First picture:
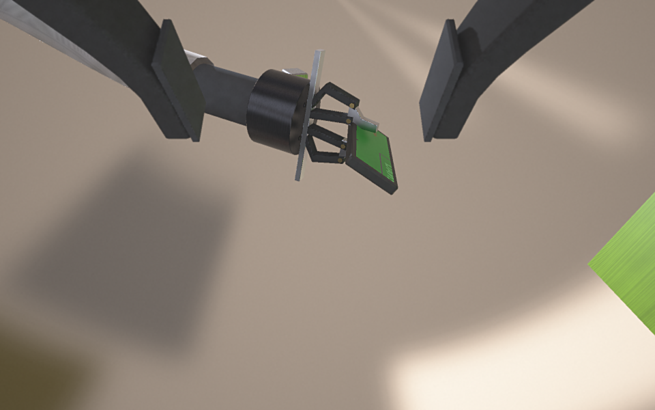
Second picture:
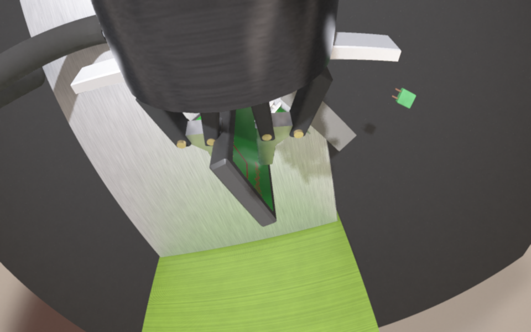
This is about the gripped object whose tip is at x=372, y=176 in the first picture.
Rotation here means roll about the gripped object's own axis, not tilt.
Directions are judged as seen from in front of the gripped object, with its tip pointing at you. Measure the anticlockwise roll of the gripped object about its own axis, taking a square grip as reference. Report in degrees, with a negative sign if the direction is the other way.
-24
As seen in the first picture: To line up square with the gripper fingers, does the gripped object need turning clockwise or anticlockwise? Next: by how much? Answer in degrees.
Anticlockwise, 24°
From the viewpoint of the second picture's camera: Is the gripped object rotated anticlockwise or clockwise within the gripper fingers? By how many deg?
Anticlockwise, 24°
